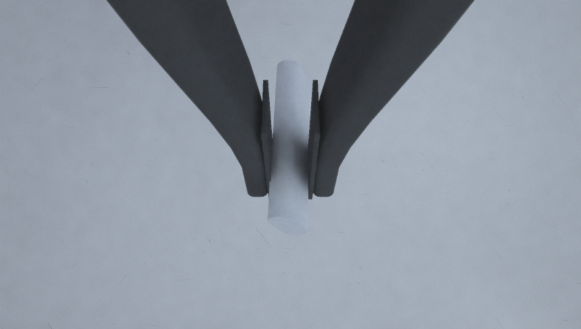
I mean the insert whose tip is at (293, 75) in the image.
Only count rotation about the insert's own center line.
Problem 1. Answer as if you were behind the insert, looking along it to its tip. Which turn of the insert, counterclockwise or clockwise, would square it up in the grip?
clockwise
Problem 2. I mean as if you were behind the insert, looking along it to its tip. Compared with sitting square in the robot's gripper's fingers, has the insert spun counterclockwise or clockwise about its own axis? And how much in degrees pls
24° counterclockwise
